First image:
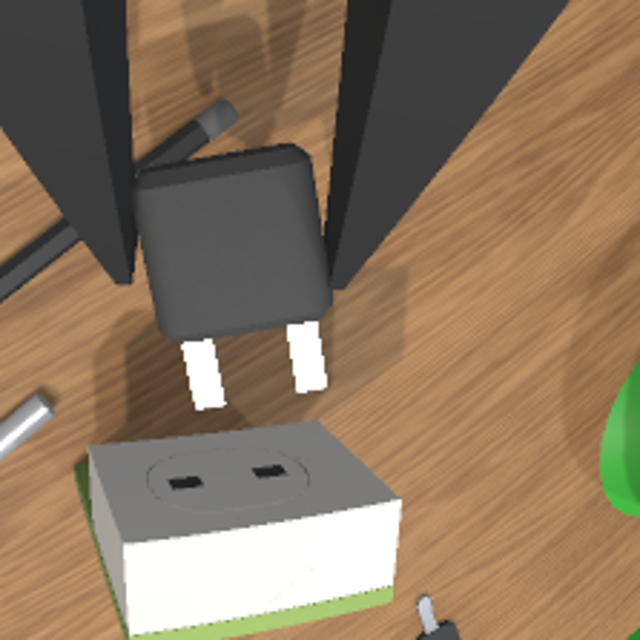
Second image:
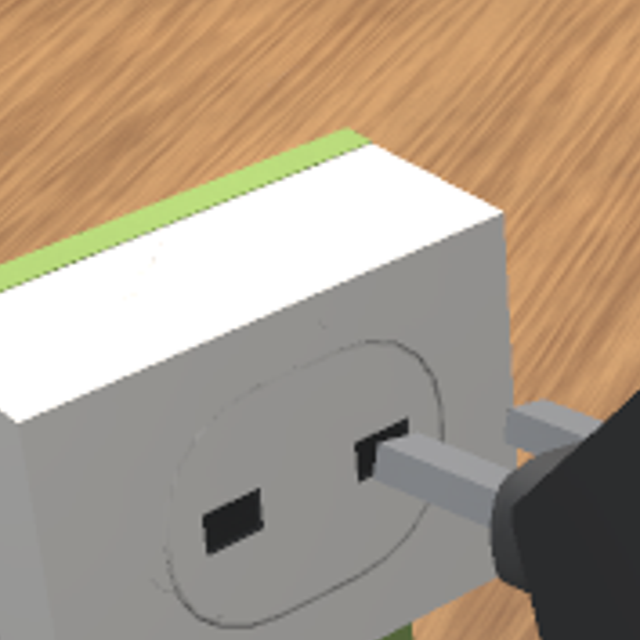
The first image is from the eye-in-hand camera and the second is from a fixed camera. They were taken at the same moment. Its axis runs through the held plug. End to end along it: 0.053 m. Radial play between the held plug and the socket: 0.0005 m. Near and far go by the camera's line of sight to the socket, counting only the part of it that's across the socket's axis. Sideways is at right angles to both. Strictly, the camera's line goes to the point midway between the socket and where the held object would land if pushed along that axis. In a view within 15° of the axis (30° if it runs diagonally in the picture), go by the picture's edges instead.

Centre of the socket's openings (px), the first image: (228, 477)
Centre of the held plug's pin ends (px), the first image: (261, 396)
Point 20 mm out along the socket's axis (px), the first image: (228, 405)
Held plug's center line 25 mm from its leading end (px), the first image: (241, 288)
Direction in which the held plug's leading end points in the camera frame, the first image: [0.16, 0.97, 0.19]
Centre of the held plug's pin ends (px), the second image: (458, 436)
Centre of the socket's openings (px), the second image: (309, 485)
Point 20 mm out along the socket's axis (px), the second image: (414, 556)
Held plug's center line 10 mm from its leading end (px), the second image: (532, 465)
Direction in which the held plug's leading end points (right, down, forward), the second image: [-0.78, -0.31, 0.54]
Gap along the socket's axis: 3.05 cm
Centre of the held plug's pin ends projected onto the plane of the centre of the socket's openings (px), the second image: (289, 332)
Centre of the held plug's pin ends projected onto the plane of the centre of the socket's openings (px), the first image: (258, 517)
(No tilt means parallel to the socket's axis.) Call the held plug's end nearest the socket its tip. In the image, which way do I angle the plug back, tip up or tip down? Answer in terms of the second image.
Tip up
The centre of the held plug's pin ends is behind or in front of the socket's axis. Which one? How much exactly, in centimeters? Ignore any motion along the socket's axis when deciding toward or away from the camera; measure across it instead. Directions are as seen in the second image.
1.63 cm in front
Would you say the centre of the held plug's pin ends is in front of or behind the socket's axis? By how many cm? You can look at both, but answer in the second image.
1.63 cm in front
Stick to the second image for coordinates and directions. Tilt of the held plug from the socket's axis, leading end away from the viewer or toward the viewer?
Toward
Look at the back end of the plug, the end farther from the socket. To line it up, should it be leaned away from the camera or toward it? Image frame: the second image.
Toward it
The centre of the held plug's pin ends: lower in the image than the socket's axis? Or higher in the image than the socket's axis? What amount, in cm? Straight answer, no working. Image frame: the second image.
1.37 cm higher
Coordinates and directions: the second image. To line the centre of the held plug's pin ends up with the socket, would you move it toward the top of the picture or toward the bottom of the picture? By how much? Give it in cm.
1.37 cm down
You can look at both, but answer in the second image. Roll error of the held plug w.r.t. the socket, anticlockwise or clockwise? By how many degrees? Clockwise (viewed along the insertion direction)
18° clockwise
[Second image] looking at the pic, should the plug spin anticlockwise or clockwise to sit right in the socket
anticlockwise
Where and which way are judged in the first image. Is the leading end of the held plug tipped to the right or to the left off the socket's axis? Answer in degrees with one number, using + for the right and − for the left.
11
